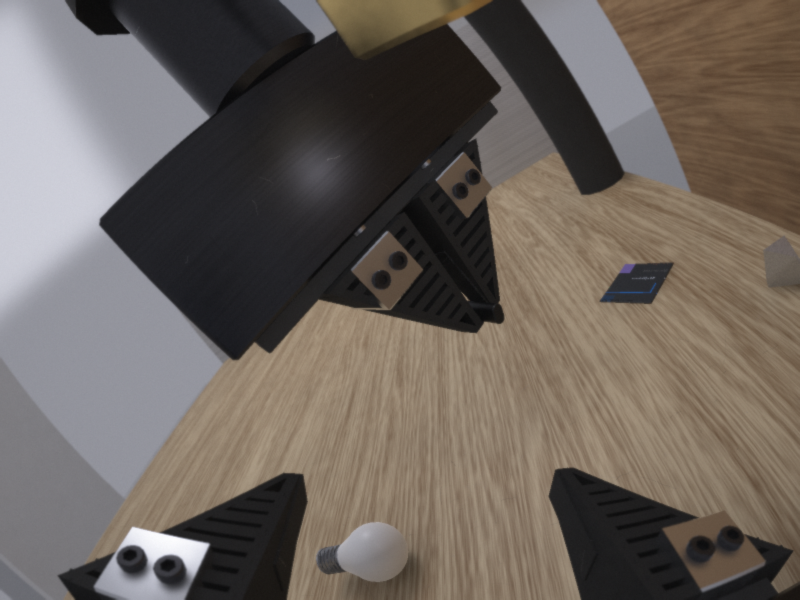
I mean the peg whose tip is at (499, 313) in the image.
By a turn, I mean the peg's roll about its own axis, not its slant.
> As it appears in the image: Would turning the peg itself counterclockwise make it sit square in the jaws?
Yes
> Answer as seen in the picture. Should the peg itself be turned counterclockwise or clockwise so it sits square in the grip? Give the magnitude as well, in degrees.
Counterclockwise, 25°
